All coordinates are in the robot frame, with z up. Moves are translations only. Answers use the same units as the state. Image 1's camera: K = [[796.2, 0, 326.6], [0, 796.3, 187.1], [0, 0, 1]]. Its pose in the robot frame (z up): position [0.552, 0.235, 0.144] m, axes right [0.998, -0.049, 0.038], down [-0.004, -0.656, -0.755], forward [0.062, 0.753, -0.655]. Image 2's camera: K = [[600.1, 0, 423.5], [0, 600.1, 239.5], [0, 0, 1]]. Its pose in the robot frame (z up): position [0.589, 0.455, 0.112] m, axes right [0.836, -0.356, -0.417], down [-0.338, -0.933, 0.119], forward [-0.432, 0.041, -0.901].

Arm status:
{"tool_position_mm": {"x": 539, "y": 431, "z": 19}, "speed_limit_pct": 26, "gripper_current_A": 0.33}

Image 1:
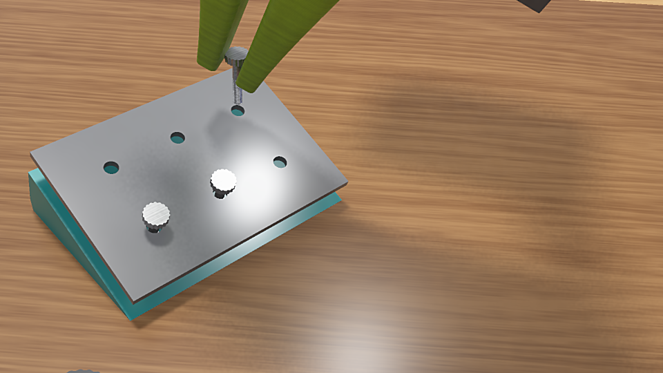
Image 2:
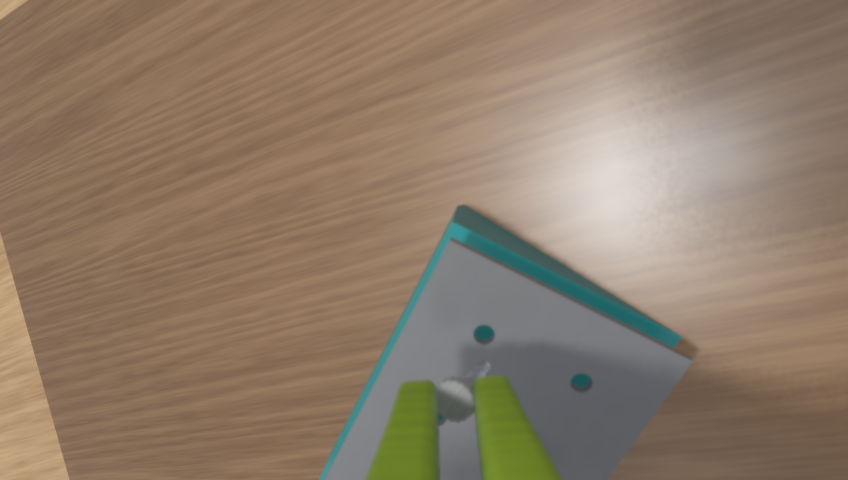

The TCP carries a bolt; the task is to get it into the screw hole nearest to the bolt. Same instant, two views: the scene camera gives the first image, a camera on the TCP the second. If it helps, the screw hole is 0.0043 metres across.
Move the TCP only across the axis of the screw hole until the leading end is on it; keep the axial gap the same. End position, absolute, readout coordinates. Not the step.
{"x": 540, "y": 434, "z": 20}
